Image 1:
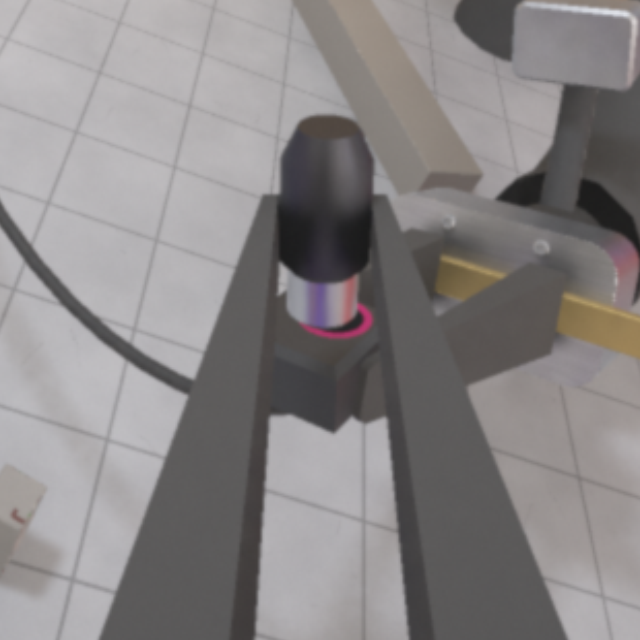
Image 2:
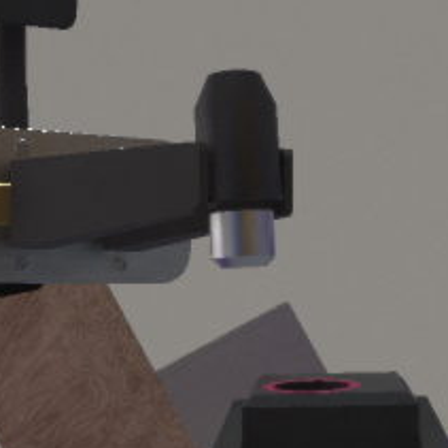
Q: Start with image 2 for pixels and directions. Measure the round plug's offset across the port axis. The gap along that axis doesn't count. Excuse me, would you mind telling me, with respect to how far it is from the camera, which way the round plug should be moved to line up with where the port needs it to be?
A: Nearer the camera
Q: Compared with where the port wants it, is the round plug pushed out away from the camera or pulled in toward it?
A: Pushed out
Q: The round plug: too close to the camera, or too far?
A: Too far
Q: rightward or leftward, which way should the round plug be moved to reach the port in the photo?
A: rightward
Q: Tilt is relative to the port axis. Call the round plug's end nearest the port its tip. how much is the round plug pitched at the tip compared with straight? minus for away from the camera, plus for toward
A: +3°
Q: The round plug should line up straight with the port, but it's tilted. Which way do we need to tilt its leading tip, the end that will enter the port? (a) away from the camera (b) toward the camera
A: a
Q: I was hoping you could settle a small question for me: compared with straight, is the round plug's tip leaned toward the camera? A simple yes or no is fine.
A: Yes
